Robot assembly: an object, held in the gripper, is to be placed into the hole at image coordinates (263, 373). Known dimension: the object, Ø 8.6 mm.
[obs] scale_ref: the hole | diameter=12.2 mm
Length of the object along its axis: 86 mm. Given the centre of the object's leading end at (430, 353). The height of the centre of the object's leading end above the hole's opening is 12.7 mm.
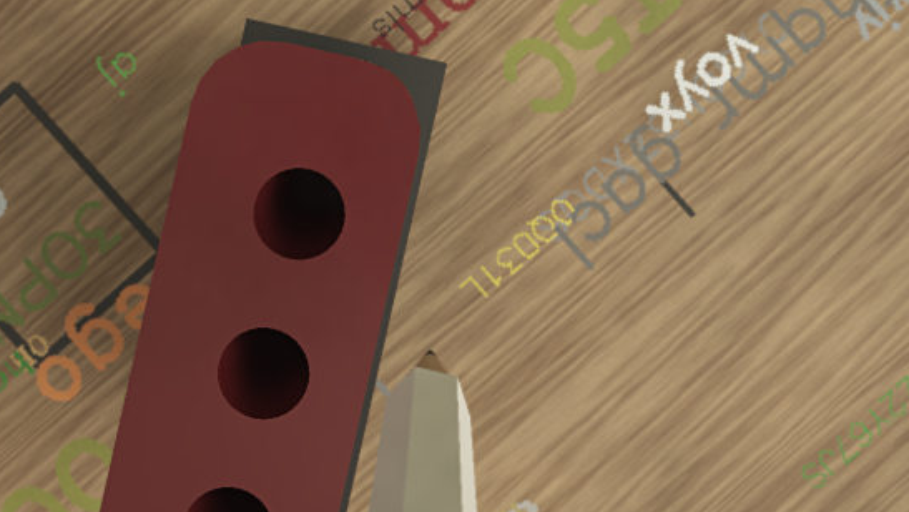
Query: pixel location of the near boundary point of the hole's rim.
(273, 328)
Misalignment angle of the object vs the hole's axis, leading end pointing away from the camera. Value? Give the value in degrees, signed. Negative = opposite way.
-3
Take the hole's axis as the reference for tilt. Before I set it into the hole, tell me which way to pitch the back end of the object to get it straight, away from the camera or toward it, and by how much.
Toward the camera by 3°
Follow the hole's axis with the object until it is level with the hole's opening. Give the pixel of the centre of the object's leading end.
(427, 321)
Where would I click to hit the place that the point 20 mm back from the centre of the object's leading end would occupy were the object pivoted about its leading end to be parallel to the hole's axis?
(436, 424)
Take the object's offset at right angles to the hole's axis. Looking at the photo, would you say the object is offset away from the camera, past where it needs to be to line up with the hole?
No
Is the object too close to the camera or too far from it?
Too close
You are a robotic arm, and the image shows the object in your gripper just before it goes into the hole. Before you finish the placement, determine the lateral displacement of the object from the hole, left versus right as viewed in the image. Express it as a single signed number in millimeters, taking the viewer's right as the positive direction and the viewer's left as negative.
+19.7 mm
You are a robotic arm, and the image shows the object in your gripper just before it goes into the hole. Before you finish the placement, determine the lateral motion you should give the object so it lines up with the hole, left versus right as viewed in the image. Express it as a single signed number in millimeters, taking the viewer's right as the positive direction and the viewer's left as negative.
-19.7 mm
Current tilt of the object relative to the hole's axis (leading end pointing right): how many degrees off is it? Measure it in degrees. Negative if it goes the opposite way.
2
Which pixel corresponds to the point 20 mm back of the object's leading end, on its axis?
(426, 435)
